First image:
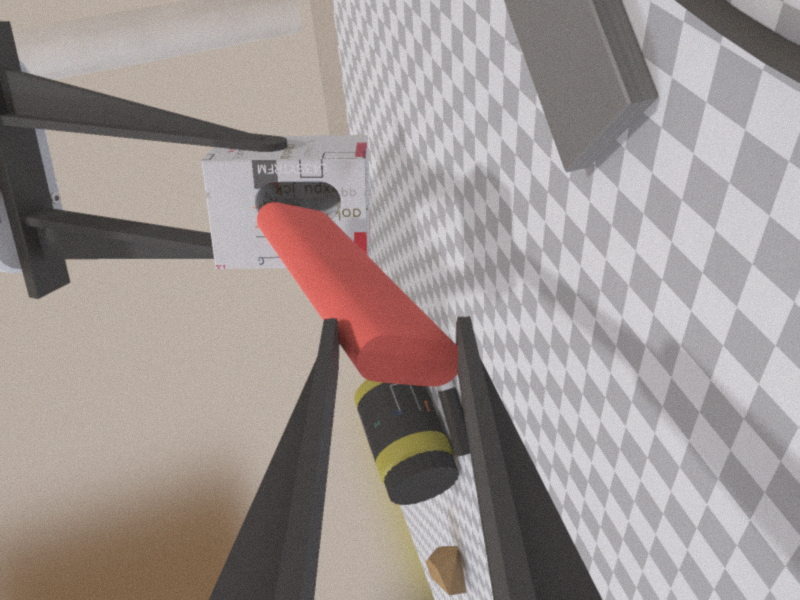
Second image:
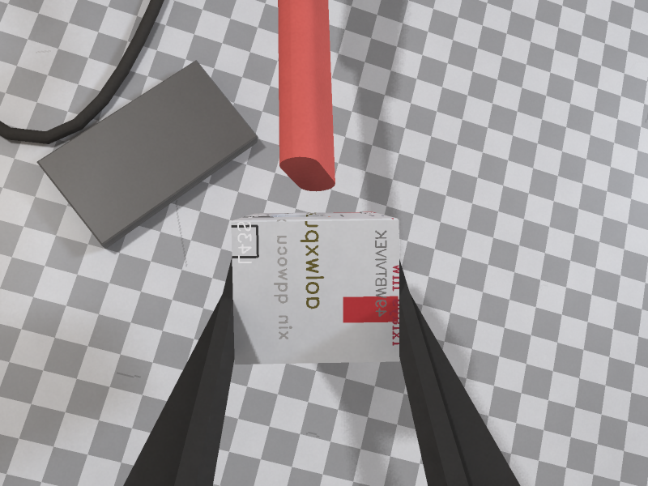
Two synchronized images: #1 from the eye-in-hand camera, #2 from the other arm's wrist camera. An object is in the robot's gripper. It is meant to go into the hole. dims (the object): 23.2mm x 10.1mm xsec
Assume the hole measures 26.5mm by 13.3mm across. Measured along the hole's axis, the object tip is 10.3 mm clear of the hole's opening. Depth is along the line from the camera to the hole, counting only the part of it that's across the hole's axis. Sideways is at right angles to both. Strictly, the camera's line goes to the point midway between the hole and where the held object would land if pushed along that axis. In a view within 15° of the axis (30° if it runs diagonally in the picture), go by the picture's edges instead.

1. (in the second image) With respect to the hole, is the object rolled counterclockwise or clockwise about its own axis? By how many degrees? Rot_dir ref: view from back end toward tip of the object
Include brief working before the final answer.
Across its tip, its midline runs from (290, 178) to (327, 172)
Matched to the hole, that would run from (289, 175) to (327, 174)
So it's rolled about 19° clockwise
=> Clockwise, 19°
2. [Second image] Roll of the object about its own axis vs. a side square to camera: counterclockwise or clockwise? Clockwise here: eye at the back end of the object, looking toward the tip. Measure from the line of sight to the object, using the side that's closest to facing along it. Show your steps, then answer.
Across its tip, its midline runs from (290, 178) to (327, 172)
Square to the camera, that would run from (289, 175) to (327, 174)
So it's rolled about 19° clockwise
=> Clockwise
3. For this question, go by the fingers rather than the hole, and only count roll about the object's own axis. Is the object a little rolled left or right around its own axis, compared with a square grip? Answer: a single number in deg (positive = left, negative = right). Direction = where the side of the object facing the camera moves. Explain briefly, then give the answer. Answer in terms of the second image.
Across its tip, its midline runs from (290, 178) to (327, 172)
Square in the fingers, that would run from (289, 175) to (327, 174)
So it's rolled about 19° left
=> 19
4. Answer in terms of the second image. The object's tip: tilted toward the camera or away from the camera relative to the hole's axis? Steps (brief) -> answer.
If it were straight, the object would be seen about 92° from end-on
It's seen about 113° from end-on
Its back end leans 113 - 92 = 21° away from the camera, so its tip points toward the camera
=> Toward
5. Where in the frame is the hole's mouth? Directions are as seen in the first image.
(298, 202)
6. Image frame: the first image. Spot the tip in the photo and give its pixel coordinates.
(294, 222)
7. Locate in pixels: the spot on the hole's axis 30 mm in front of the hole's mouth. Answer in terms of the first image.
(286, 237)
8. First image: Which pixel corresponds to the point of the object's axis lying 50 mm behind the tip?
(348, 286)
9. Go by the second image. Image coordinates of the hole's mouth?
(297, 215)
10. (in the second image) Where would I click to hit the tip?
(308, 175)
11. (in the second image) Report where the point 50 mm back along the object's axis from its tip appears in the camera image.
(304, 12)
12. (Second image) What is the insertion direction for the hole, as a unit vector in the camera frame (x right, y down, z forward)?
[0.01, 1.00, 0.08]
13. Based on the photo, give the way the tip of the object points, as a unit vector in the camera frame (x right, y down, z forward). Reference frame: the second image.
[0.03, 0.96, -0.29]
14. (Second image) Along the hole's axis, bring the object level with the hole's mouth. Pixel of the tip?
(309, 215)
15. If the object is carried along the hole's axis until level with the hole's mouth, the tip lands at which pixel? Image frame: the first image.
(298, 211)
